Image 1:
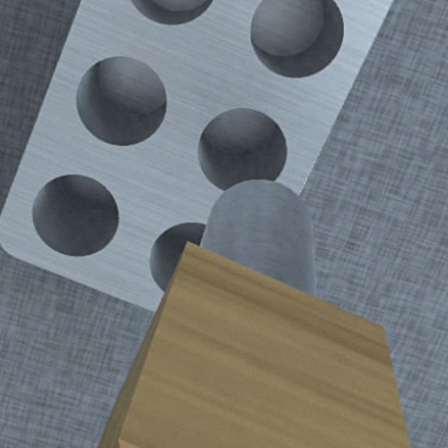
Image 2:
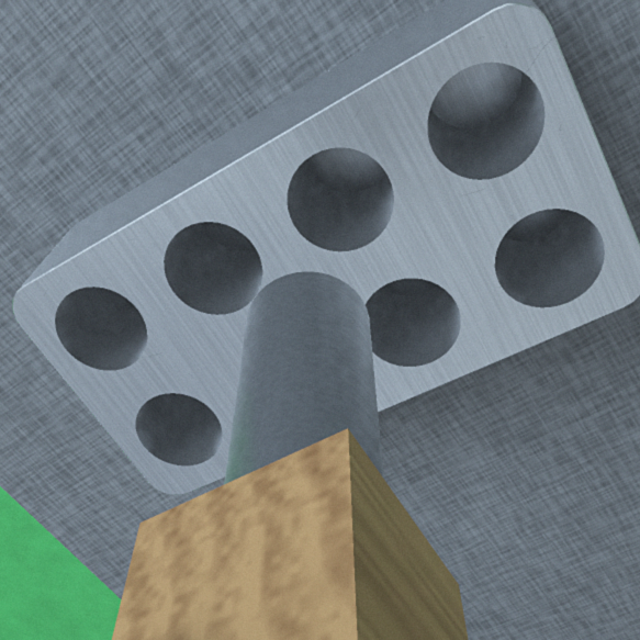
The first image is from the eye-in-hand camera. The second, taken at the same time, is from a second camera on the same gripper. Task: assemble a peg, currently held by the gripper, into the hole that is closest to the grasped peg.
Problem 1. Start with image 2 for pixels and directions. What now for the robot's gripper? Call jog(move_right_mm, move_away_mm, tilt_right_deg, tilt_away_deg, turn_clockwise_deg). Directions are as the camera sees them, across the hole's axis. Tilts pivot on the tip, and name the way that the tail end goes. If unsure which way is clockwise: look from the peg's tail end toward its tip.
jog(2.5, 0.0, -5, -2, 0)
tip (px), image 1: [259, 229]
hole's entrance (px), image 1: [242, 152]
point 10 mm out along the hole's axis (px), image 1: [243, 159]
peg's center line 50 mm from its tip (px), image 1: [250, 310]
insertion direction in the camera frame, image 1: [0.02, -0.28, 0.96]
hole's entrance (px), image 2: [340, 201]
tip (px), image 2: [307, 327]
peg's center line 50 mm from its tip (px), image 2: [304, 460]
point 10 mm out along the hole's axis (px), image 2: [338, 212]
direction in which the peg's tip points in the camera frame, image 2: [0.03, -0.60, 0.80]
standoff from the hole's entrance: 88.5 mm
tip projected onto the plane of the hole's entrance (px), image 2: [332, 200]
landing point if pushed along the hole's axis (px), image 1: [248, 149]

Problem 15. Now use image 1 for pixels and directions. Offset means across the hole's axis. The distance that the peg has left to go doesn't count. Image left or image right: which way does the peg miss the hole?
Image right

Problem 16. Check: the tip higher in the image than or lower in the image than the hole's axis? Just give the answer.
higher

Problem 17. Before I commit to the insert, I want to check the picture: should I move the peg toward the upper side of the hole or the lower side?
Move it toward the lower side in the picture.
